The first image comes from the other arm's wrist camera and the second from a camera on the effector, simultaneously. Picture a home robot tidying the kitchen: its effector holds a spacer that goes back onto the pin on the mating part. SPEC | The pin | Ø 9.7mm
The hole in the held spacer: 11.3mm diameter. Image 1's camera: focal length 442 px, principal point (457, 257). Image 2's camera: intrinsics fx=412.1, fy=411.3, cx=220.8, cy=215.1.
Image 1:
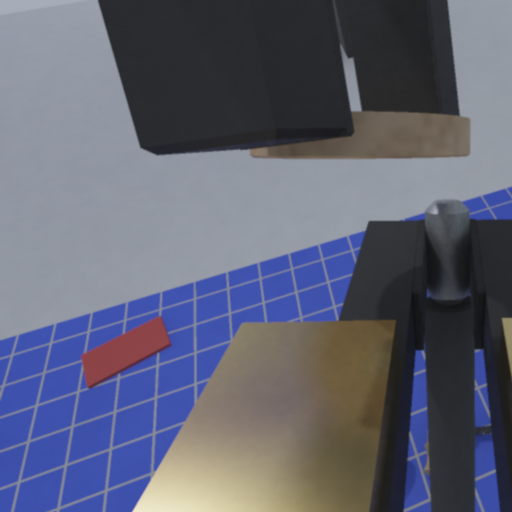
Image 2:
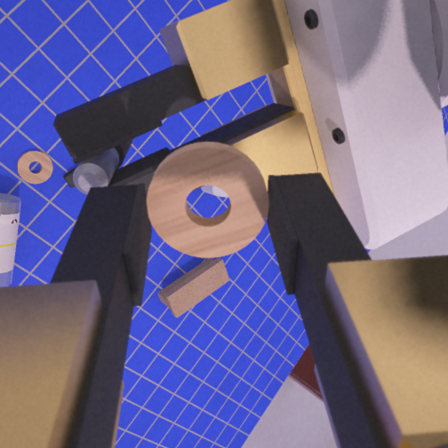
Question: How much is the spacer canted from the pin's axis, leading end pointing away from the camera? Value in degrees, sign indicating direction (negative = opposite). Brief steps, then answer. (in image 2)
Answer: Leading end at (208, 198)
10 mm back along its center line: (207, 215)
If it were straight, that would be at (209, 215)
The difference has a component of 0.6 px further from the camera
At about 3.89 px/mm, that's 0.6 / 3.89 = 0.2 mm
Its back end leans asin(0.2 / 10) = 1° that way, so its leading end points nearer to the camera
Answer: -1
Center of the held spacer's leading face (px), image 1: (365, 156)
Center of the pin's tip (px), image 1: (447, 201)
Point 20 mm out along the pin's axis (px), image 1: (445, 102)
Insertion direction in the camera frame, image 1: [0.01, 0.96, 0.28]
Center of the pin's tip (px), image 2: (88, 182)
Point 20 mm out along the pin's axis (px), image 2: (69, 214)
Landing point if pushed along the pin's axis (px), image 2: (207, 181)
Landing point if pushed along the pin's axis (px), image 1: (370, 235)

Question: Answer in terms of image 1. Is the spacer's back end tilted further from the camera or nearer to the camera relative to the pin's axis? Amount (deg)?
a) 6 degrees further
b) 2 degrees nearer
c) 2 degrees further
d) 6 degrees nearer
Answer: c
